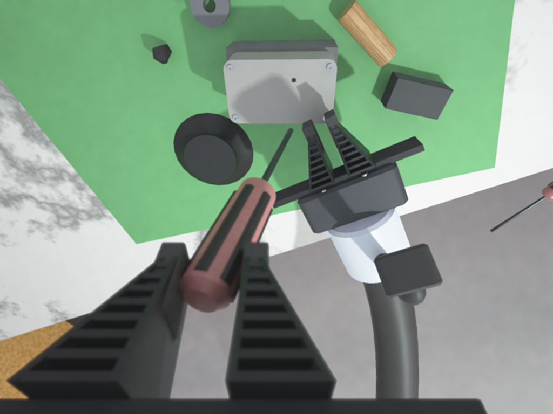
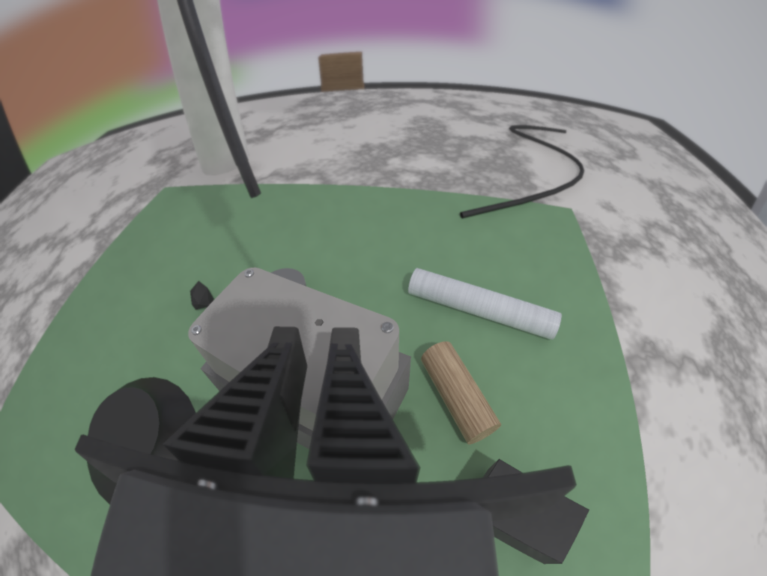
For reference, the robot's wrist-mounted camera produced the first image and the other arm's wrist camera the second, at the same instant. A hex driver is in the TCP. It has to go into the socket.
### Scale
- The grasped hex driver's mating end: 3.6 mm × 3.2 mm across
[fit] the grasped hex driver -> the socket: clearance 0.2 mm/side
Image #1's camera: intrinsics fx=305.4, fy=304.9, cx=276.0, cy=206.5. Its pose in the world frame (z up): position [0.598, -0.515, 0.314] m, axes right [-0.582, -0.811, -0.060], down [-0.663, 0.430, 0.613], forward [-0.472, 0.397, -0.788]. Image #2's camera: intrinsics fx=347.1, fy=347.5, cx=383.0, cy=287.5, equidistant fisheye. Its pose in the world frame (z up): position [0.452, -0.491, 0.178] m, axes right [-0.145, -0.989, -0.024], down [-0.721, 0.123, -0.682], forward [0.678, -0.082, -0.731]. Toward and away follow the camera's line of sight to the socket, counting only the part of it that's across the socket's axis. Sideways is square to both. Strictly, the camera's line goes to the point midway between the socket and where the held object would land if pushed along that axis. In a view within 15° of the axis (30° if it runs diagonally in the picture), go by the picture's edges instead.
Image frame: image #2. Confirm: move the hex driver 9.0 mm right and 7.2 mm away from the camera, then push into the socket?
Not yet. Swing the hex driver's rear end 7° right and 8° toward the camera, pivoting on its tip. Then make that move, and push it straight in.
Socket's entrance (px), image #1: (293, 80)
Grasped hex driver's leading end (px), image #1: (290, 130)
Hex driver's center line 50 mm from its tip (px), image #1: (269, 170)
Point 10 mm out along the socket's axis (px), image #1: (293, 83)
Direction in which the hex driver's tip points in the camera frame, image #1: [0.25, -0.60, 0.76]
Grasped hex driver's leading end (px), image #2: (255, 195)
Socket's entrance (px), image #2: (319, 322)
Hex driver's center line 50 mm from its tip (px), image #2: (190, 20)
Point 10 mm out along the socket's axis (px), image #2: (315, 307)
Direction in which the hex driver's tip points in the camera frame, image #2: [0.20, 0.73, 0.66]
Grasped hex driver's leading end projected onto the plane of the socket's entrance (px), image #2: (302, 342)
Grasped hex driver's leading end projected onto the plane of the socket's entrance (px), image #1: (292, 95)
